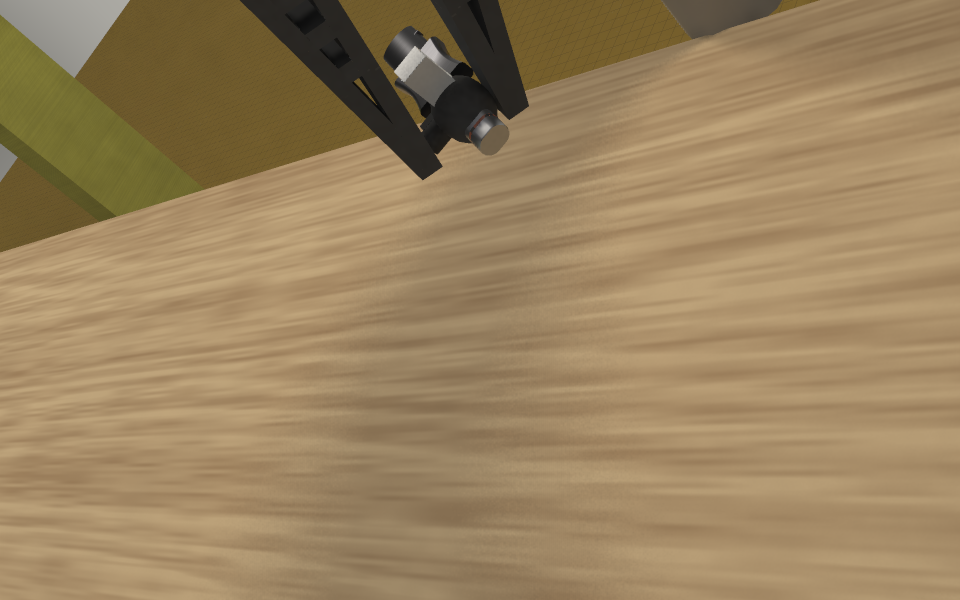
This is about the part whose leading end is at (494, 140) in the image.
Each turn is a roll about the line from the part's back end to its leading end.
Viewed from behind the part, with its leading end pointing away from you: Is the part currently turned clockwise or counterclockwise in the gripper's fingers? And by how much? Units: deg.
clockwise, 18 degrees

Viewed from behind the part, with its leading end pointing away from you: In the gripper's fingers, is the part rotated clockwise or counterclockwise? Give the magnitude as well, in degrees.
clockwise, 18 degrees

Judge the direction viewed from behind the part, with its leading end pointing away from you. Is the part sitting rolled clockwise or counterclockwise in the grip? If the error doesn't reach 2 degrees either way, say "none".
clockwise
